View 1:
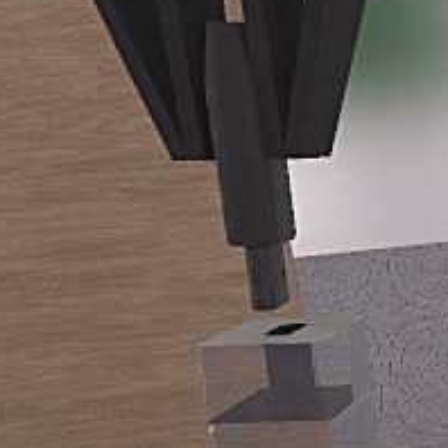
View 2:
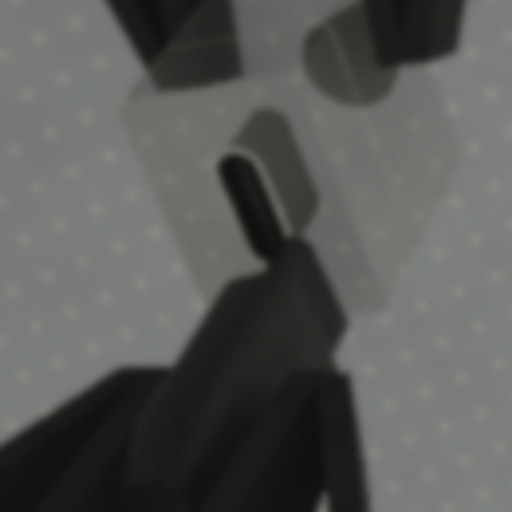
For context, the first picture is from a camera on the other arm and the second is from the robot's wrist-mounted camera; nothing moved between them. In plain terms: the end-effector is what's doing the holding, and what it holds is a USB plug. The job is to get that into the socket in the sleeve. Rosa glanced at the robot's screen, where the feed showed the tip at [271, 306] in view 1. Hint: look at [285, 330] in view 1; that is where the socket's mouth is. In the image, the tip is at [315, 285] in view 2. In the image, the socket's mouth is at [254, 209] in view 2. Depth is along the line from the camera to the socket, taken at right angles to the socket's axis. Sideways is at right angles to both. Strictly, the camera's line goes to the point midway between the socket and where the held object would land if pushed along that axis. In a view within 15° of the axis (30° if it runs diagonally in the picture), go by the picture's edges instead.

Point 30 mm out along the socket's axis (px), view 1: [247, 33]
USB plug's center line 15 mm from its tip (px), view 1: [253, 166]
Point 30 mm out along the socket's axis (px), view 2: [93, 455]
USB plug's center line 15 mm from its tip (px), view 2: [247, 403]
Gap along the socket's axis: 2 mm
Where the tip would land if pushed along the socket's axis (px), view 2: [322, 272]
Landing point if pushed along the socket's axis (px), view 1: [273, 322]

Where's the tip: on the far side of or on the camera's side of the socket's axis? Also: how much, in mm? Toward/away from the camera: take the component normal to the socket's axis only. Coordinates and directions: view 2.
2 mm to the far side

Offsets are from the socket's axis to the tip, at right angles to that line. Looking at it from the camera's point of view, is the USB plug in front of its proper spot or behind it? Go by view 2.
behind

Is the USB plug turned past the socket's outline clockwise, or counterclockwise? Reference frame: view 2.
counterclockwise

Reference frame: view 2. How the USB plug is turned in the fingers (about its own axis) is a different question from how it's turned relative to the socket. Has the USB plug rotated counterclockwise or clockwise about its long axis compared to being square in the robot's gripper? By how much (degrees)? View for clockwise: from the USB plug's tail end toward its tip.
15° counterclockwise

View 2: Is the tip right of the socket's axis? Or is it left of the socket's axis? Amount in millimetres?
6 mm right
